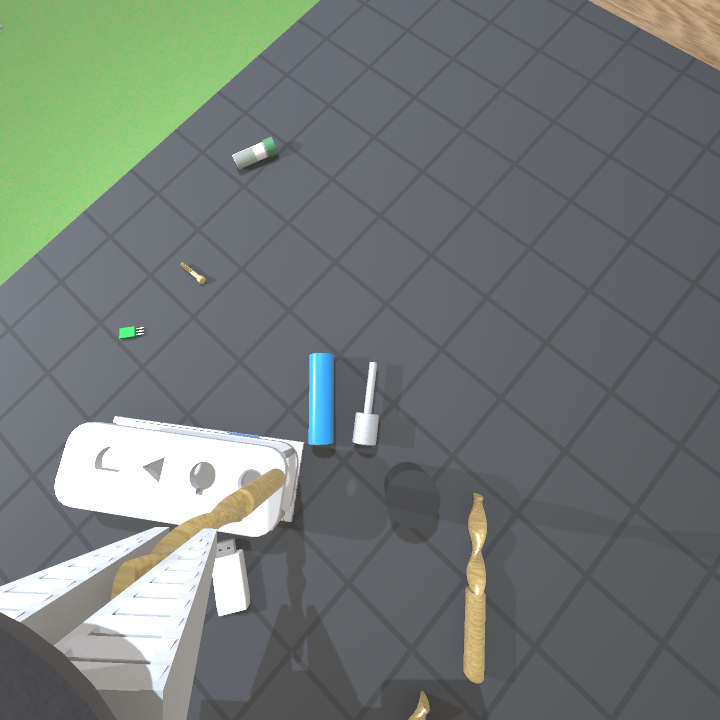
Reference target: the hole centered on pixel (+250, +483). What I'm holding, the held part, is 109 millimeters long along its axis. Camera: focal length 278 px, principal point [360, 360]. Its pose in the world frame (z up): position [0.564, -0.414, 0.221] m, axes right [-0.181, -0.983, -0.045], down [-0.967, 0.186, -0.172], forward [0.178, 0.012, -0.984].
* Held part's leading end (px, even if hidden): [276, 478]
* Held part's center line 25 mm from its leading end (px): [260, 489]
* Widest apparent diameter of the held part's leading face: 17 px
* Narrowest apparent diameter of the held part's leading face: 15 px
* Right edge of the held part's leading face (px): [283, 478]
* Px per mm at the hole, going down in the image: 1.7
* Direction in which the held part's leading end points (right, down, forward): [0.04, 0.17, 0.98]
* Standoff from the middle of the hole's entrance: 2.2 mm
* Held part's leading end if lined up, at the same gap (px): [249, 484]
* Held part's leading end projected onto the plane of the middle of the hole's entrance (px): [277, 477]
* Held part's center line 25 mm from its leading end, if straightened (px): [260, 489]

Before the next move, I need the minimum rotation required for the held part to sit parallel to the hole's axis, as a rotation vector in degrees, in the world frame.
[0, 0, 0]

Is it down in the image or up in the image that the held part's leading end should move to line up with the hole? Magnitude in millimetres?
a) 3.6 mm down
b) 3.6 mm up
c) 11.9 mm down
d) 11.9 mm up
a

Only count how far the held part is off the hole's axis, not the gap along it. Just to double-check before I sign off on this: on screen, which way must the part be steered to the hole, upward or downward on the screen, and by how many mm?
Downward, 3.6 mm

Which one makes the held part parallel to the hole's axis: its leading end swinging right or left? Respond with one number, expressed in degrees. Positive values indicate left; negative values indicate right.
0

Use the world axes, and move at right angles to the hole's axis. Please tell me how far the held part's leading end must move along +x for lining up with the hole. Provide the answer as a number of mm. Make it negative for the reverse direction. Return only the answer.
-0.5

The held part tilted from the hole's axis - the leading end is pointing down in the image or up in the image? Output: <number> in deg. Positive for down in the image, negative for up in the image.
0

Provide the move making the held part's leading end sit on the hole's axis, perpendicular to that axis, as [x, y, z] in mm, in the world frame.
[-0.5, 17.3, 0.0]

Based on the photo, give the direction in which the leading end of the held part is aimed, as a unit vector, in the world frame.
[0.00, 0.00, -1.00]

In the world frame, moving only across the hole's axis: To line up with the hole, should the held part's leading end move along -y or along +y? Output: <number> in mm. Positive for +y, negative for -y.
+17.3
